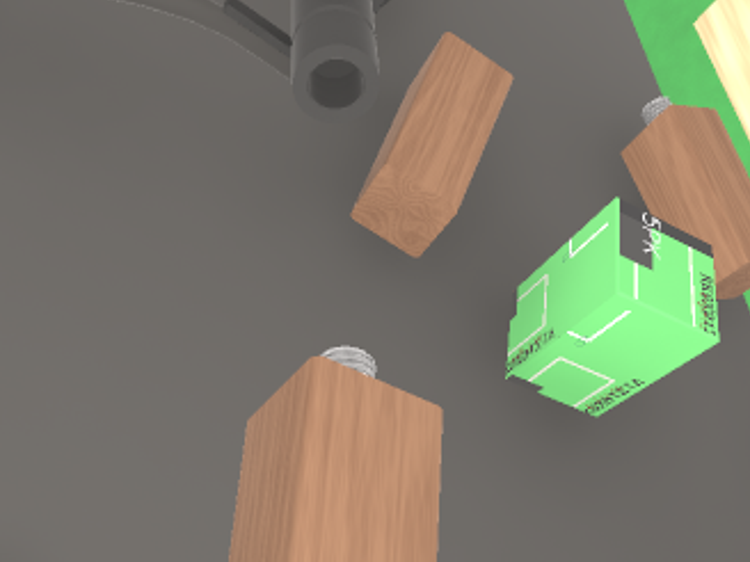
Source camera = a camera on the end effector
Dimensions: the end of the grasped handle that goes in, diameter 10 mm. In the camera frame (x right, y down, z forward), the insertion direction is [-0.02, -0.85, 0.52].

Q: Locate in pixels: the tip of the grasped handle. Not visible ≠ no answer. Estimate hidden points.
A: (346, 363)
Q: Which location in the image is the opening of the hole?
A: (336, 85)
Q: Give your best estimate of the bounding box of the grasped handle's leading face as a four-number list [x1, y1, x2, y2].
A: [318, 345, 375, 380]
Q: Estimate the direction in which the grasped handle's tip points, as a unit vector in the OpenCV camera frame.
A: [0.09, -0.85, 0.51]
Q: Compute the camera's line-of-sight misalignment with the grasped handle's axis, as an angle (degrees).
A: 53°
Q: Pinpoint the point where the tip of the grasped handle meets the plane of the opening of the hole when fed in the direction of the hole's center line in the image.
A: (333, 107)
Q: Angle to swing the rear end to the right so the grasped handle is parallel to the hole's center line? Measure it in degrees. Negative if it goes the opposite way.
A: 6
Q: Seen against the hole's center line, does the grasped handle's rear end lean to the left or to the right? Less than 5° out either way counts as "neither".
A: Left
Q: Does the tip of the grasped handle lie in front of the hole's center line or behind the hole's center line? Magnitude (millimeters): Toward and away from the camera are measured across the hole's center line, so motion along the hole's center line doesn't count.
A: Behind, 5 mm
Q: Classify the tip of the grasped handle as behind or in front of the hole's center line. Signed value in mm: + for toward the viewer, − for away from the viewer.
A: -5
